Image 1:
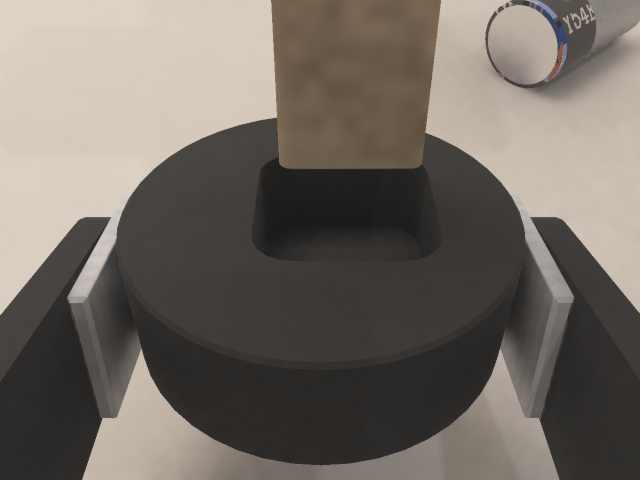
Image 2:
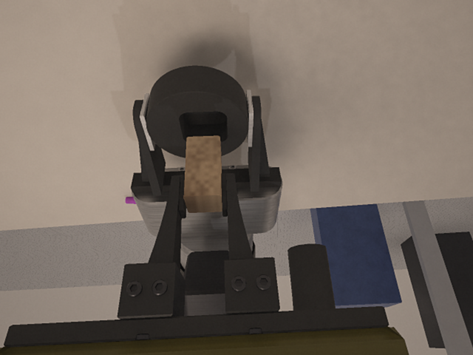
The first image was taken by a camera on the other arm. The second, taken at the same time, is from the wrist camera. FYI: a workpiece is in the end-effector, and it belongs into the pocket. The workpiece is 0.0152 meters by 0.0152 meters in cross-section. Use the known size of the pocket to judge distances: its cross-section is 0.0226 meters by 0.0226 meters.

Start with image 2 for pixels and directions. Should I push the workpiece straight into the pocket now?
Yes. It's lined up and straight, so guide it straight in.
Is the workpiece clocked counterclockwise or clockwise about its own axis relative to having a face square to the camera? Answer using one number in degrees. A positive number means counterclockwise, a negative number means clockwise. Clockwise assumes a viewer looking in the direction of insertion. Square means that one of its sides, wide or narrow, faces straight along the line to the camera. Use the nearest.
5.2
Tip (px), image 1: (348, 132)
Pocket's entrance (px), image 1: (345, 201)
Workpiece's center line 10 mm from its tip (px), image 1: (351, 48)
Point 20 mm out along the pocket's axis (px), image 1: (349, 49)
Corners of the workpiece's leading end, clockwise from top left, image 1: (284, 101), (407, 101), (423, 168), (278, 169)
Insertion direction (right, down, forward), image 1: [0.00, 0.77, 0.63]
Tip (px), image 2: (204, 146)
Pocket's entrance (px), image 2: (204, 128)
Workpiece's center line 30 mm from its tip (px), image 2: (204, 203)
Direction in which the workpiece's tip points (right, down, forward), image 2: [-0.05, -0.85, 0.53]
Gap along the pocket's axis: 10.5 mm
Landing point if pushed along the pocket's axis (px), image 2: (204, 129)
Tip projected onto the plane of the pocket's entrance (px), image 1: (346, 206)
